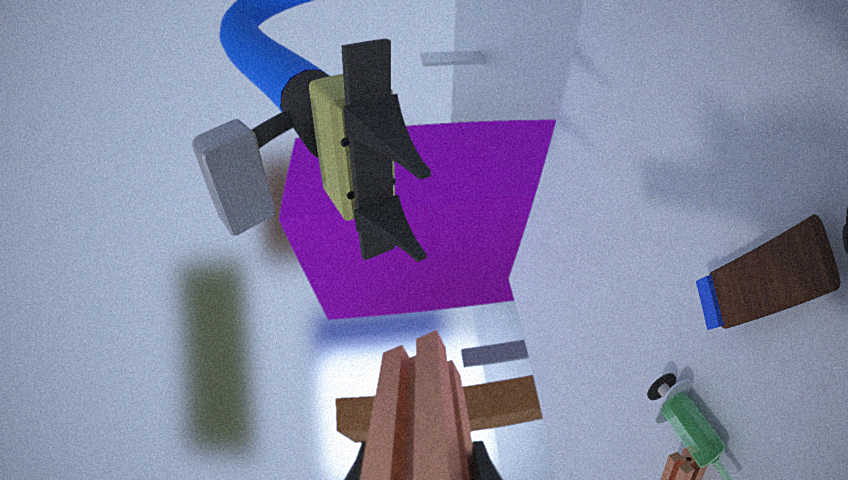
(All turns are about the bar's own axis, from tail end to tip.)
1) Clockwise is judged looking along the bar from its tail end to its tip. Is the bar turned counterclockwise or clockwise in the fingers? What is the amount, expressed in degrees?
26° counterclockwise
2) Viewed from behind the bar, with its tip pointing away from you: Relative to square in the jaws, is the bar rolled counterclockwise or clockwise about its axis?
counterclockwise
